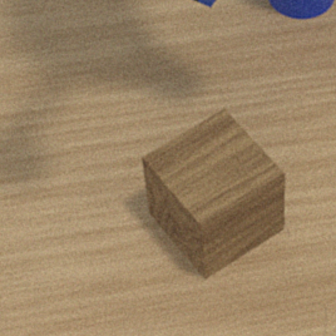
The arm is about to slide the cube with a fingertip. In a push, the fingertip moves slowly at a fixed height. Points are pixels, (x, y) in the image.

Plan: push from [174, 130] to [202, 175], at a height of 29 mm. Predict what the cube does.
It slides along with almost no turn.
